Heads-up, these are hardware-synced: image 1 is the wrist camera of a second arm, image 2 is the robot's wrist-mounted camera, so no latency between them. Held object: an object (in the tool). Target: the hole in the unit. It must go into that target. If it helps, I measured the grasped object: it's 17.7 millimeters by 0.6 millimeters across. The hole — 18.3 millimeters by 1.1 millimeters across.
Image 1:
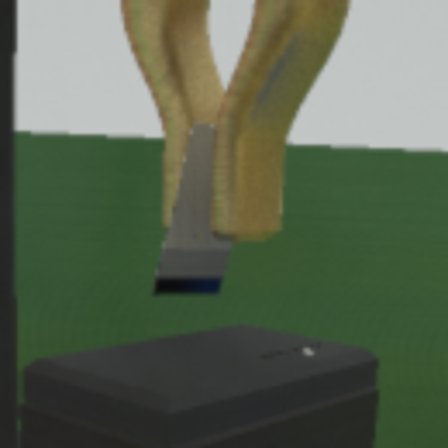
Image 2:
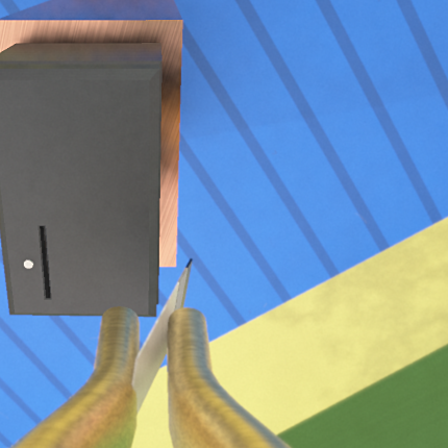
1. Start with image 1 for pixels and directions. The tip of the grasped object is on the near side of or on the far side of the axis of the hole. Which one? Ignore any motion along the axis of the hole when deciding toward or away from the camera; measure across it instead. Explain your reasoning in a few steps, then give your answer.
Image 1: leading end at (186, 294), hole at (291, 350)
Image 2: leading end at (184, 293), hole at (45, 263)
Let g be the gap along the axis, d the offset away from image 1's camera, and s the offset to the right in image 1
s ≈ -21.2 mm
In image 1 it looks 10.4 mm out along the axis: 0.98 g + 0.2 d + 0.01 s = 10.4
In image 2 it looks 29.9 mm across the axis (right is positive): 0.88 d - 0.47 s = 29.9
Solving: g = 6.2 mm, d = 22.7 mm
So: far side

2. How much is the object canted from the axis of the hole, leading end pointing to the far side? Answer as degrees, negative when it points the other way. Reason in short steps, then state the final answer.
If it were straight, the object would be seen about 82° from end-on
It's seen about 70° from end-on
Its tail end leans 82 - 70 = 12° to the near side, so its leading end points to the far side
So: 12

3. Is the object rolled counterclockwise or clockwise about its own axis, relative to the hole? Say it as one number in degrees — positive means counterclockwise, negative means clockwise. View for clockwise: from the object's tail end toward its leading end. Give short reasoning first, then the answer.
Across its leading end, its midline runs from (153, 294) to (217, 293)
Matched to the hole, that would run from (156, 297) to (213, 291)
So it's rolled about 7° clockwise
So: -7

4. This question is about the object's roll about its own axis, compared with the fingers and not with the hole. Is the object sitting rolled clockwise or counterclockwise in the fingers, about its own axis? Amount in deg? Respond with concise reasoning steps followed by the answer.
Across its leading end, its midline runs from (153, 294) to (217, 293)
Square in the fingers, that would run from (156, 297) to (213, 291)
So it's rolled about 7° clockwise
So: clockwise, 7°

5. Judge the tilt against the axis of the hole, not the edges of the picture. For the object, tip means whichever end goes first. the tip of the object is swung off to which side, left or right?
left

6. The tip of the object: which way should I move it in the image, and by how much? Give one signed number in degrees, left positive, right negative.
-14°

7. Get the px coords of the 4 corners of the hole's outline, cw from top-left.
(258, 356), (317, 343), (322, 344), (263, 357)

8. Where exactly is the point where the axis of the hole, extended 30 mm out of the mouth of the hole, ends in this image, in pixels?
(302, 181)

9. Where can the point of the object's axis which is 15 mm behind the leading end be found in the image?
(204, 225)

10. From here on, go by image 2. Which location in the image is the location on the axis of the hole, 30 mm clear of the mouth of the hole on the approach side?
(14, 346)

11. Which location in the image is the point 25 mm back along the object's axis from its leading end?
(148, 366)

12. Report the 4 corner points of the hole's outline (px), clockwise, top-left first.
(39, 226), (44, 226), (50, 299), (45, 298)

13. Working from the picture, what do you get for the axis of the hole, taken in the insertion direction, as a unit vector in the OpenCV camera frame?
[0.03, -0.43, 0.90]

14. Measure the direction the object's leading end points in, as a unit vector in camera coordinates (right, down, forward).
[0.33, -0.41, 0.85]

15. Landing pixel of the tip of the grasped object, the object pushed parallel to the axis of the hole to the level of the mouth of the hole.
(183, 279)

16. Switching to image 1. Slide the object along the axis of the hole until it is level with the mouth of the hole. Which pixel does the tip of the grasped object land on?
(185, 323)
